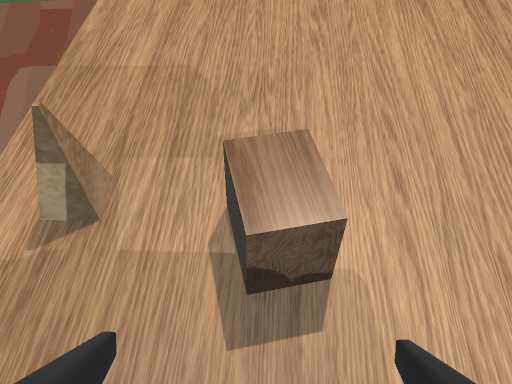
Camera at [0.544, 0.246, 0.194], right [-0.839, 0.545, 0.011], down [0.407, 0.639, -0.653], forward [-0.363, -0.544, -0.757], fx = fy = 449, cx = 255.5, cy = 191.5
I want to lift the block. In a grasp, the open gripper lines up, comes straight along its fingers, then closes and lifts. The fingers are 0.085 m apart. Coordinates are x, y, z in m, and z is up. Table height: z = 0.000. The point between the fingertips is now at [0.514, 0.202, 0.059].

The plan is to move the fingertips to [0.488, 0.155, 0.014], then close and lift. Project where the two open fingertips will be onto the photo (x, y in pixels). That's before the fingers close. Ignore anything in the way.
[155, 269] and [340, 274]

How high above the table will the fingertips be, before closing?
0.014 m

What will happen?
A finger catches its edge, and pushes it aside.

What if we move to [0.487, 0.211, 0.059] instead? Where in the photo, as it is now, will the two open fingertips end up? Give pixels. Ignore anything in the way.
[206, 320] and [476, 327]

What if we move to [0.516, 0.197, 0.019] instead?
[132, 377] and [357, 383]
